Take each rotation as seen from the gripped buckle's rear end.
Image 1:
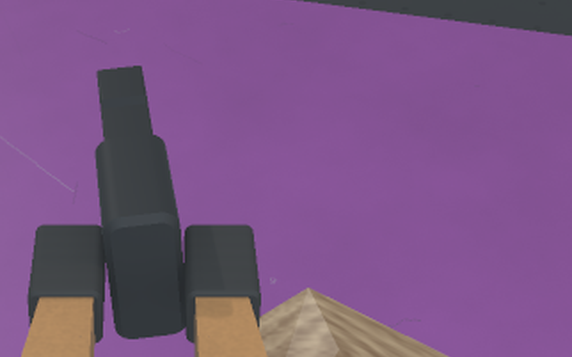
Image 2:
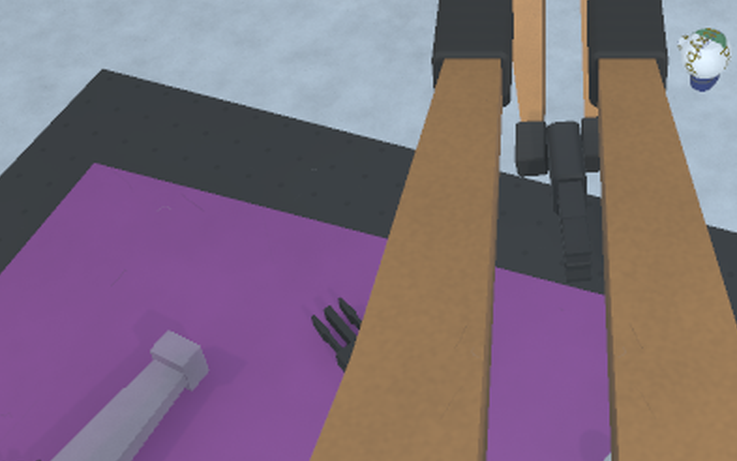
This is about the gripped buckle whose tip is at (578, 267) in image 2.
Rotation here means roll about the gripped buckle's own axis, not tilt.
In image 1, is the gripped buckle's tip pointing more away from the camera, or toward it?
Away
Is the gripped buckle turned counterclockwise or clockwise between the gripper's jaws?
Counterclockwise
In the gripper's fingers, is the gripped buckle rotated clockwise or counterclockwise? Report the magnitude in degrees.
5 degrees counterclockwise
